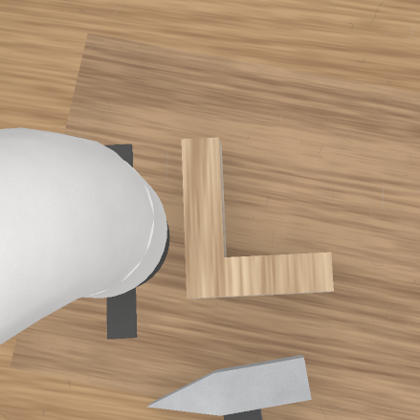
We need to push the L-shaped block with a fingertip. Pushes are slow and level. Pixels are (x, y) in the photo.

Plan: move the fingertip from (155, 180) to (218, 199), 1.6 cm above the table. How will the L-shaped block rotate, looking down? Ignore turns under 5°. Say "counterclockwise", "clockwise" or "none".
clockwise
